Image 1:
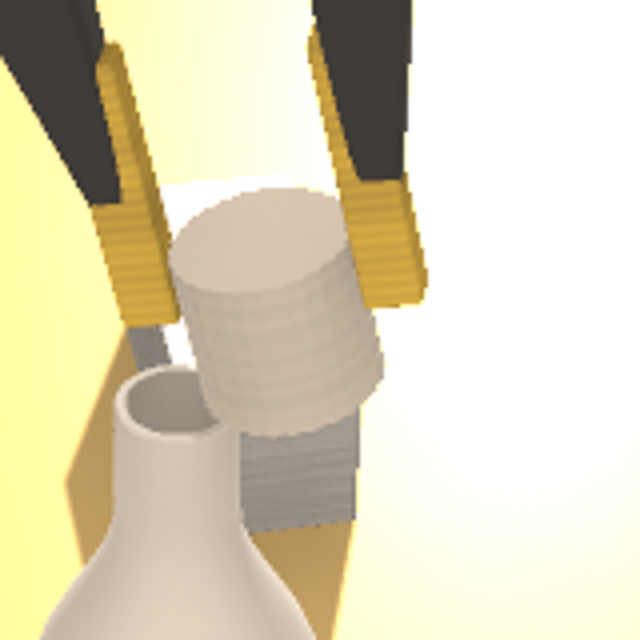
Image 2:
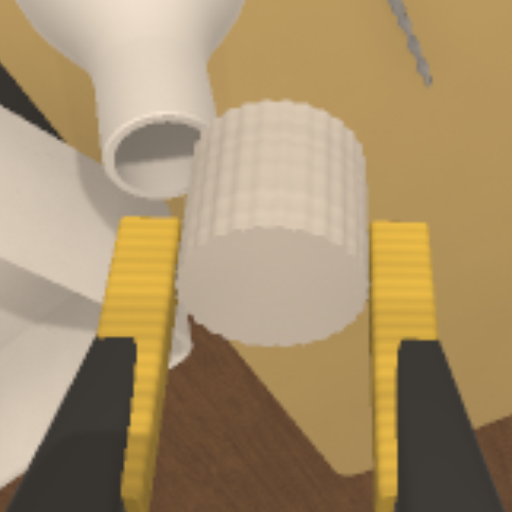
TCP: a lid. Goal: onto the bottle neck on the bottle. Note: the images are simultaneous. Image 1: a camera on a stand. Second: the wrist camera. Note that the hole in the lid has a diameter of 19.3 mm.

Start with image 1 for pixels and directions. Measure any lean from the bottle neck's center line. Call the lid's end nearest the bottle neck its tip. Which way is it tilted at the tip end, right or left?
right
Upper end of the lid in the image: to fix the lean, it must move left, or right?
right
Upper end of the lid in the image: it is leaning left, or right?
left
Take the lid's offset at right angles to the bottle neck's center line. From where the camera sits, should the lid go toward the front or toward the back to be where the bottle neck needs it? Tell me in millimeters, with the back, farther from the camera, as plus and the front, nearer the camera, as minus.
+1.7 mm
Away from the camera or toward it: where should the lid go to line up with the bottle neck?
Away from it
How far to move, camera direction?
1.7 mm away from the camera.
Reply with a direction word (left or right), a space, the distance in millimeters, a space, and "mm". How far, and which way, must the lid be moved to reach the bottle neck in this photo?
left 15.8 mm
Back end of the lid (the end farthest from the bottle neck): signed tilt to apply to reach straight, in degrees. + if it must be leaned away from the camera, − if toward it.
-2°
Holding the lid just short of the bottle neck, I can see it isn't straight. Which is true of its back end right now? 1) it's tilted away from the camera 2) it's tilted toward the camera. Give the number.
1
